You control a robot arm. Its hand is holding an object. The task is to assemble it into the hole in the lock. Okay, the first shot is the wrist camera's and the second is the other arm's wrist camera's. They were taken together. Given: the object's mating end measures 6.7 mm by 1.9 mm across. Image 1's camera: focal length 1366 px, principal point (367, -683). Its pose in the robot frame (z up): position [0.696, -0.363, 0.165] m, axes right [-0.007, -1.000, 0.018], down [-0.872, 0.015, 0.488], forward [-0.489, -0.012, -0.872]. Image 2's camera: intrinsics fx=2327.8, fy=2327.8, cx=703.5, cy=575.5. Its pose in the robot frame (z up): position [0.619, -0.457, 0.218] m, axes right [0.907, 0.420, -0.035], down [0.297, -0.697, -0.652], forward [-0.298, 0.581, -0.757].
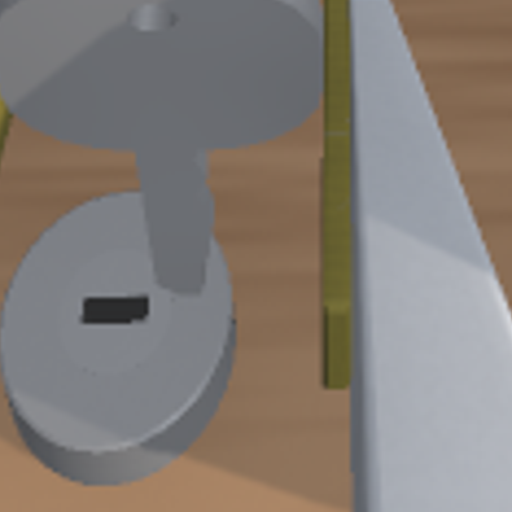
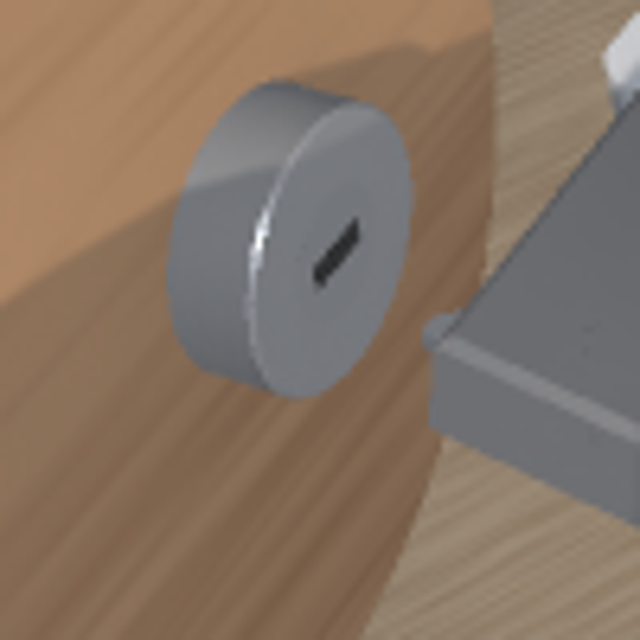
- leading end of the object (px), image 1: (191, 285)
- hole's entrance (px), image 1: (115, 310)
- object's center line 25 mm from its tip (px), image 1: (176, 171)
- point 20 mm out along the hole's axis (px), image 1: (97, 212)
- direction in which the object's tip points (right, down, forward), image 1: [-0.02, 0.83, 0.56]
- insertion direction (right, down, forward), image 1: [0.01, 0.87, 0.49]
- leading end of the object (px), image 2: (429, 333)
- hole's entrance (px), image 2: (337, 254)
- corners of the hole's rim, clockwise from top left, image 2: (356, 216), (361, 239), (317, 292), (312, 269)
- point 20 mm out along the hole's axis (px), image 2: (542, 315)
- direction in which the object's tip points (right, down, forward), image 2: [-0.89, -0.26, 0.38]
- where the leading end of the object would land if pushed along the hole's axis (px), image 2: (264, 283)
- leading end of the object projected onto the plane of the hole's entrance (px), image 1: (200, 359)
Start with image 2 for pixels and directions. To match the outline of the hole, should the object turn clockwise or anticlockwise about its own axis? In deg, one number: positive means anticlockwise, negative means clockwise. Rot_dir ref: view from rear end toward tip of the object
0
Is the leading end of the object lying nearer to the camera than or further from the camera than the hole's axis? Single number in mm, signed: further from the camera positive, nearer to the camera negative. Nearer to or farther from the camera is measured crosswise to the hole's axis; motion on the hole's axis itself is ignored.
-10.6
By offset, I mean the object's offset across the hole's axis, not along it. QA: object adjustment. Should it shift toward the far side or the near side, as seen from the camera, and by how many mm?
Far side, 10.6 mm
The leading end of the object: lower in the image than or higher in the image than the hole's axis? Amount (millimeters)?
lower, 4.1 mm
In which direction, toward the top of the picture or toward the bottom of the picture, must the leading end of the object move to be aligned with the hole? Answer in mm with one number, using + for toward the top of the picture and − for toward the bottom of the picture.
4.1
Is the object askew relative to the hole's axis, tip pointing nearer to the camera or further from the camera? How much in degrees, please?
further, 5 degrees
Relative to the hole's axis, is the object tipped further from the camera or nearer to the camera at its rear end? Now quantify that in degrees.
nearer, 5 degrees
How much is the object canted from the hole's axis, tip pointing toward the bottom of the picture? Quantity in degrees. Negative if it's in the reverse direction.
2
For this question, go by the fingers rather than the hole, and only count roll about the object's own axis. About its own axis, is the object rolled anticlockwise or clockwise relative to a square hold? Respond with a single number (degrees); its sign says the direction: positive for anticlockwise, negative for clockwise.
0
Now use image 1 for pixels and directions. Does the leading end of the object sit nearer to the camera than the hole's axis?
yes
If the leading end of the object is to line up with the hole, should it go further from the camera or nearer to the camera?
further
